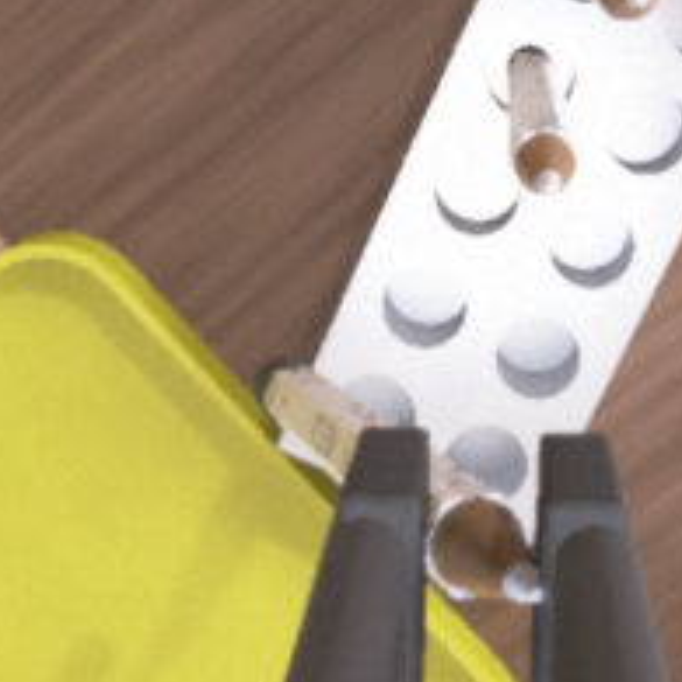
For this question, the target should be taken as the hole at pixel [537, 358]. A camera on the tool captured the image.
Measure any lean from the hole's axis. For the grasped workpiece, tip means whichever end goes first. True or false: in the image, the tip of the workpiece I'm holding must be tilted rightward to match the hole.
True
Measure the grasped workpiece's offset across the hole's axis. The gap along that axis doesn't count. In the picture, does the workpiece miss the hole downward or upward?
It misses upward in the picture.
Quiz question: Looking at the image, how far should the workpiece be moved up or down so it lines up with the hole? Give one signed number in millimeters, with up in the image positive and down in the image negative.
-14.2 mm
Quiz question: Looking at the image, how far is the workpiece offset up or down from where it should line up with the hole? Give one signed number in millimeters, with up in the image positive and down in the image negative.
+14.2 mm
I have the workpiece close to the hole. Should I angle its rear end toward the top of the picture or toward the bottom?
Bottom
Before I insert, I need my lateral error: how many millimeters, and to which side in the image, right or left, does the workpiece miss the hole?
40.9 mm, left
